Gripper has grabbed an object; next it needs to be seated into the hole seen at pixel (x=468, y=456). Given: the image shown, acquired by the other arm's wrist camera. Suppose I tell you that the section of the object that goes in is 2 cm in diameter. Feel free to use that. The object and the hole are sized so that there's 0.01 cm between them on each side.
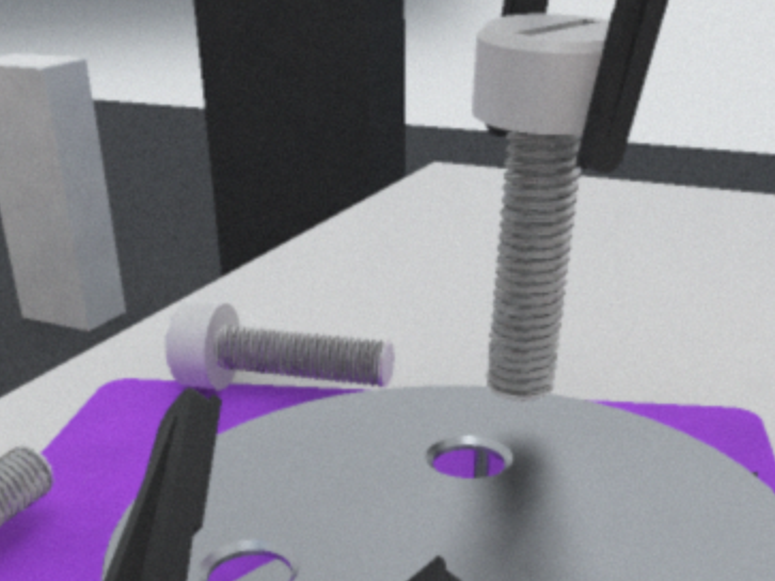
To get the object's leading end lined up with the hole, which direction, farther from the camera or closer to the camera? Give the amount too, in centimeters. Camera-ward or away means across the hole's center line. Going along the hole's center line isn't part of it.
2.3 cm closer
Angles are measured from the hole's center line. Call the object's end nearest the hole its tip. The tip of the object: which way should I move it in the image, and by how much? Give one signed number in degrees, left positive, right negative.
-2°
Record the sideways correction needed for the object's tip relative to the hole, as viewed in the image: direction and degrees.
Right, 2°
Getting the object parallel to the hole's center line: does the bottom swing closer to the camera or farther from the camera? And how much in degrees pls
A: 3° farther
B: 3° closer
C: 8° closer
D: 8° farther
B
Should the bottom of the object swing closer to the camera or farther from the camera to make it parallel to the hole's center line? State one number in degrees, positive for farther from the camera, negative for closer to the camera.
-3
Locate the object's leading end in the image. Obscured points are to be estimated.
(519, 385)
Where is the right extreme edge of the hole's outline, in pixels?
(505, 457)
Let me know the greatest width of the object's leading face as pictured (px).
63
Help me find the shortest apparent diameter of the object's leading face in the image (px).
29
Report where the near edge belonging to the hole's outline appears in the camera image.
(467, 474)
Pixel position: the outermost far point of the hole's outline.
(470, 439)
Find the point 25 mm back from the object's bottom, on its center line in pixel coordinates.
(527, 305)
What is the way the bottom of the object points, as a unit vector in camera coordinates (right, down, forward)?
[-0.01, 0.82, 0.57]
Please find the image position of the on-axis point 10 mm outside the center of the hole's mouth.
(469, 424)
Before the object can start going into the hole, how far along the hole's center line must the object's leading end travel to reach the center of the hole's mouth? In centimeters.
1.1 cm
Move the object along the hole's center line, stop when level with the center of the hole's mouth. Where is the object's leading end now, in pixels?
(517, 420)
